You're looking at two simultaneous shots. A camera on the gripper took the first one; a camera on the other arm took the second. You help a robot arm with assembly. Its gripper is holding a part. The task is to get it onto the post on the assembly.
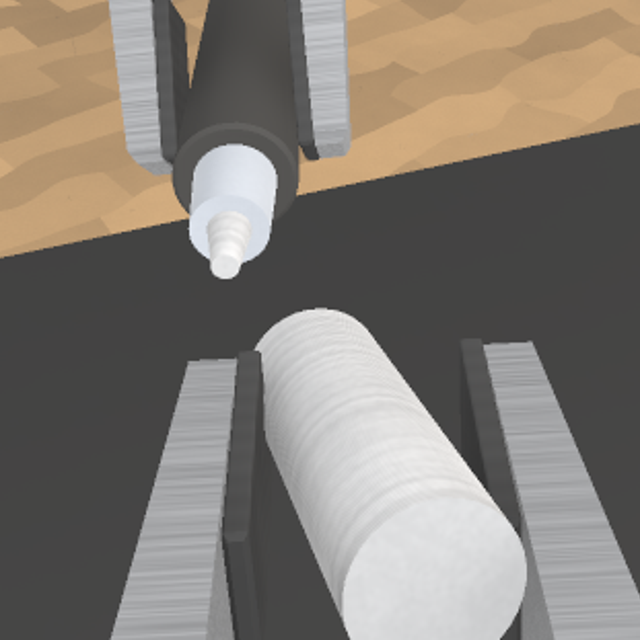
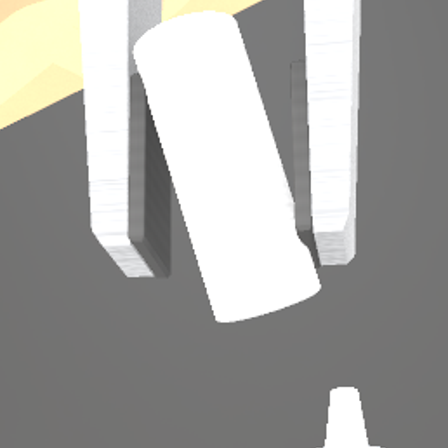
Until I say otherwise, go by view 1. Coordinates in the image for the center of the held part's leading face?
[313, 373]
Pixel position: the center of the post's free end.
[225, 267]
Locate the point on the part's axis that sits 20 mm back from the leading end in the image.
[369, 471]
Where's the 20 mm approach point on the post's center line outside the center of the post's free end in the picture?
[211, 387]
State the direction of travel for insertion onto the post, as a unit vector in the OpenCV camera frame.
[0.00, -0.40, 0.92]
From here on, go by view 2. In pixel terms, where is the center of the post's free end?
[344, 390]
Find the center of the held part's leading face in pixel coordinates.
[269, 305]
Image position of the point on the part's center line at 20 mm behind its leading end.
[223, 159]
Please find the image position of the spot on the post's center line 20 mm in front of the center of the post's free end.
[338, 235]
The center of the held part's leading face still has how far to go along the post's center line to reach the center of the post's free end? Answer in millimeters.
13 mm
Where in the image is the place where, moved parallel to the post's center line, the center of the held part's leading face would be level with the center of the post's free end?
[271, 404]
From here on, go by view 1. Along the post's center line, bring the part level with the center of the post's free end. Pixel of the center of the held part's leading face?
[312, 297]
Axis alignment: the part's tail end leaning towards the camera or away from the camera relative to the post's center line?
Towards
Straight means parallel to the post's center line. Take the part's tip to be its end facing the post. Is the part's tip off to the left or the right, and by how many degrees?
The left, 13°
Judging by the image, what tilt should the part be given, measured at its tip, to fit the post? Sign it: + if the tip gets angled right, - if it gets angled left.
13°
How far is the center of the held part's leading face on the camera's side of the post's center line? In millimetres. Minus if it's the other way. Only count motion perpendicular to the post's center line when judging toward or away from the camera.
-4
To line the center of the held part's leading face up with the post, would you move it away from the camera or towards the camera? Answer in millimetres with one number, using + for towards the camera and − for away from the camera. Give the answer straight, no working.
4
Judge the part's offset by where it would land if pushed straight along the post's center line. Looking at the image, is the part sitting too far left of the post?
No
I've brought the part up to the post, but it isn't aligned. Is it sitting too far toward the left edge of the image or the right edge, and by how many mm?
The right edge, 10 mm
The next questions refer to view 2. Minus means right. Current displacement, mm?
9 mm
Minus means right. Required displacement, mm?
-9 mm
